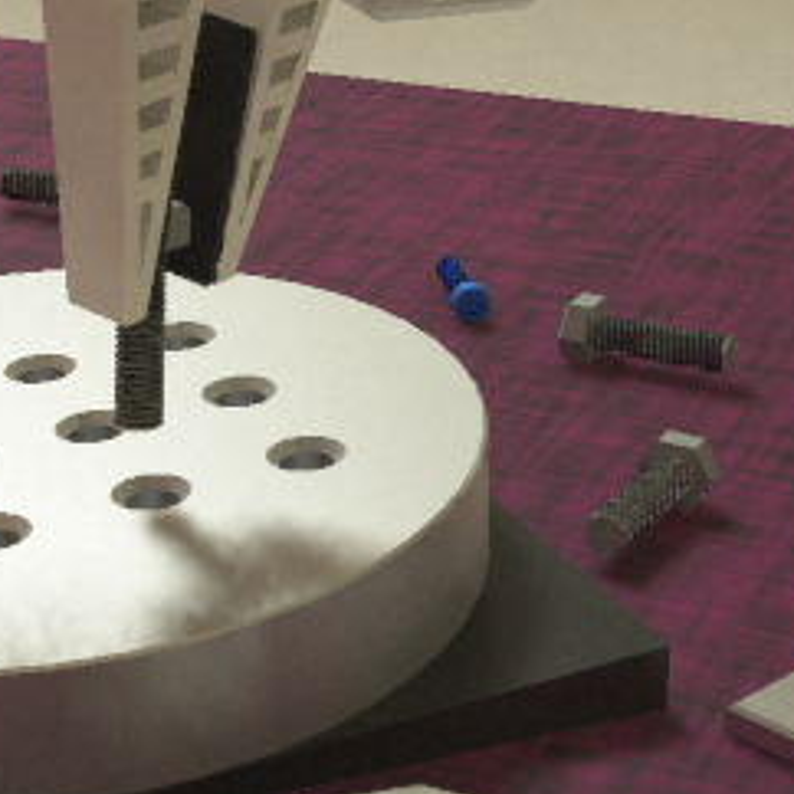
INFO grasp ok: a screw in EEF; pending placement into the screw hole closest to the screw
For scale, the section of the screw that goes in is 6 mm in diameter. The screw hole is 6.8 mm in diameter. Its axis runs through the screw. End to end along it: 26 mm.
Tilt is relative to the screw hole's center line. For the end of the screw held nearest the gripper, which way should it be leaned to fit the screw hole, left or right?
left
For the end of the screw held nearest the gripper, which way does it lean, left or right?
right
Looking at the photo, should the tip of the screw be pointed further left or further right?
It should be pointed further right.
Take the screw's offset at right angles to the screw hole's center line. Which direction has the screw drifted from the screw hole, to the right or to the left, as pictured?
It has drifted to the left.
